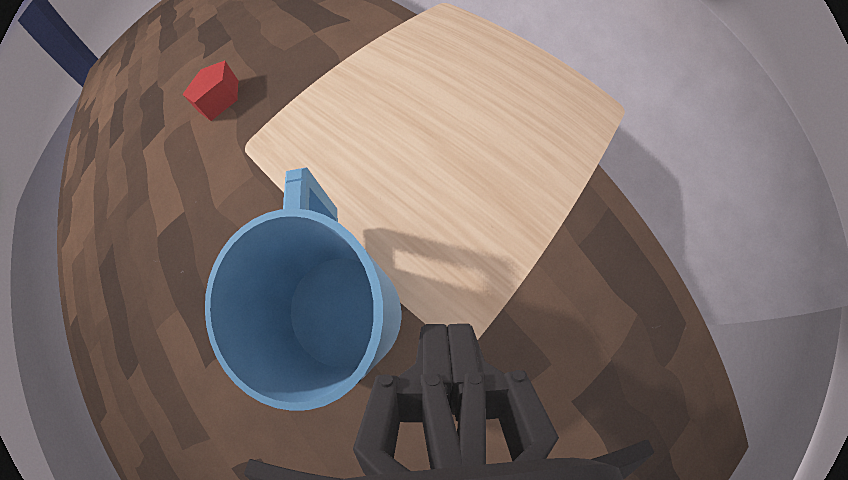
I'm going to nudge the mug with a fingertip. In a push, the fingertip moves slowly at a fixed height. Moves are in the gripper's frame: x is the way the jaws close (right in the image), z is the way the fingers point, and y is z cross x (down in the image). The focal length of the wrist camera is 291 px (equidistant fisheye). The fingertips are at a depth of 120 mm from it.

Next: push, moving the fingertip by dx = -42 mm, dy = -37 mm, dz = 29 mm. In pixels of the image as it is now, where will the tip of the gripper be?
(353, 237)

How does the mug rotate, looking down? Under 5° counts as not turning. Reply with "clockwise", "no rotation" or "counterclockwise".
counterclockwise
